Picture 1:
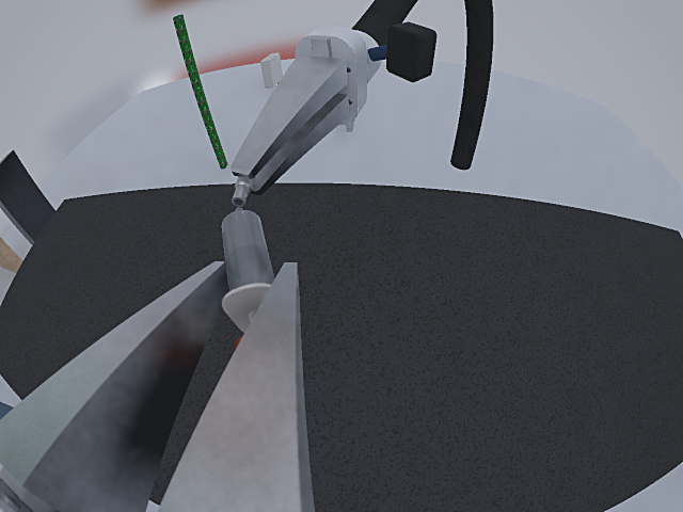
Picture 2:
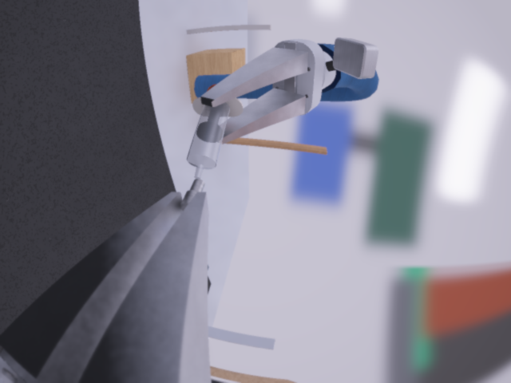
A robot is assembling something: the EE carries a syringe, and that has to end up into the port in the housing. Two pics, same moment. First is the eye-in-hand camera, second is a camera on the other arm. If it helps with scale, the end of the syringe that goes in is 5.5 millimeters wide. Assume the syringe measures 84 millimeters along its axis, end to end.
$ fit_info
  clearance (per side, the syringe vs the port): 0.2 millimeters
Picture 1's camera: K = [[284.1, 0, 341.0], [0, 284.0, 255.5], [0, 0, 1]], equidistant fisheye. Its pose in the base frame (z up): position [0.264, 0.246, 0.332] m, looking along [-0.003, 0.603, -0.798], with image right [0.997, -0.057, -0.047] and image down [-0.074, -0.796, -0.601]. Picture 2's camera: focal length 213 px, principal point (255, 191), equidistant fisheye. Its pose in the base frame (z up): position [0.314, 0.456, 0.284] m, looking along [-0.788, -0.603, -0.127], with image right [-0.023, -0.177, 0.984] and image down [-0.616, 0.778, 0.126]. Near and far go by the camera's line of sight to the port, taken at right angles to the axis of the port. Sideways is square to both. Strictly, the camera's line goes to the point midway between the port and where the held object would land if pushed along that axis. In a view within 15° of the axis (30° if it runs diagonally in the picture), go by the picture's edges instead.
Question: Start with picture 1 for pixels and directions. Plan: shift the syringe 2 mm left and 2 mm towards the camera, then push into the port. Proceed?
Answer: No. Swing the syringe's rear end 17 degrees left and 11 degrees away from the camera, pivoting on its tip. Then make that move, and push it straight in.
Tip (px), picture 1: (239, 210)
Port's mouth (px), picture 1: (238, 202)
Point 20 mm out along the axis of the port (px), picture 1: (230, 227)
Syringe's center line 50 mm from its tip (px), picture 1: (251, 278)
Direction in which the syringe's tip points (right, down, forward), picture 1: [-0.34, -0.77, 0.55]
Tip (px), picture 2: (197, 178)
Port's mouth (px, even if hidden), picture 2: (199, 183)
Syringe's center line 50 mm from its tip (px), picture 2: (212, 123)
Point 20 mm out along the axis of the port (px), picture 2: (207, 164)
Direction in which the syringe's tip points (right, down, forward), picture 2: [-0.12, 0.93, -0.36]
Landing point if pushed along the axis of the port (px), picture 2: (195, 182)
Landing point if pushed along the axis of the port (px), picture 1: (240, 205)
